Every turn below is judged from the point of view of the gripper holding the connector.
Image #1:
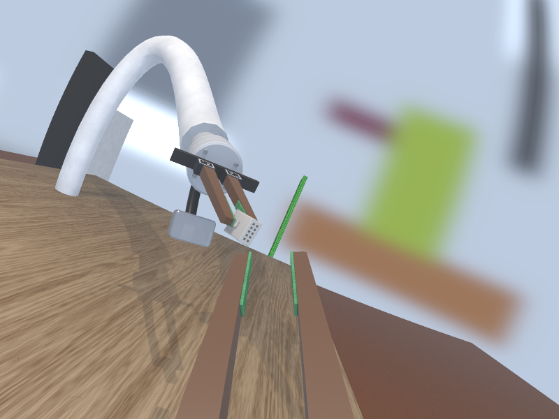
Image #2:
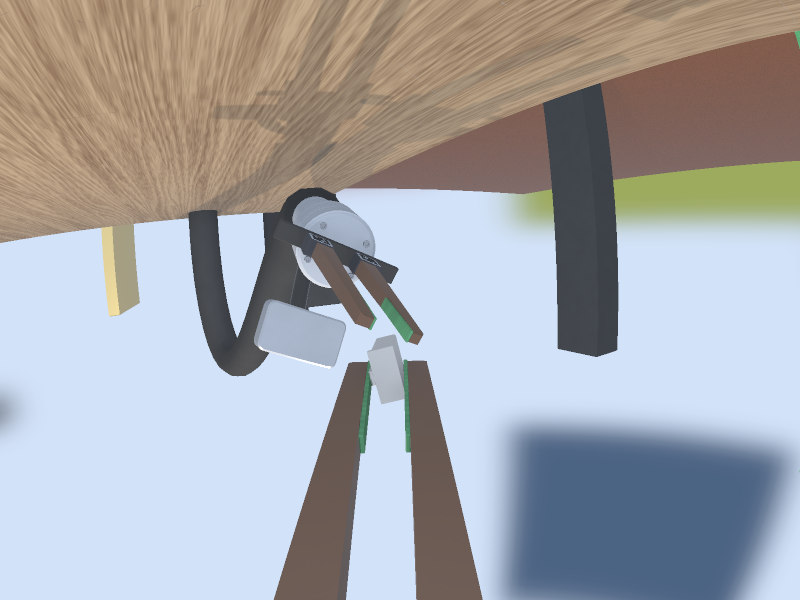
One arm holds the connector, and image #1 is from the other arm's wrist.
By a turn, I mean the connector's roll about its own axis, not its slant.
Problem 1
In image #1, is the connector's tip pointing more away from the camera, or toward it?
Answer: Toward
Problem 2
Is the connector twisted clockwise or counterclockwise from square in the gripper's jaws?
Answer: Counterclockwise
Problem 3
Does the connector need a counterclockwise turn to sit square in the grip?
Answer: No
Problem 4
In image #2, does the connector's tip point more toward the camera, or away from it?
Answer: Away
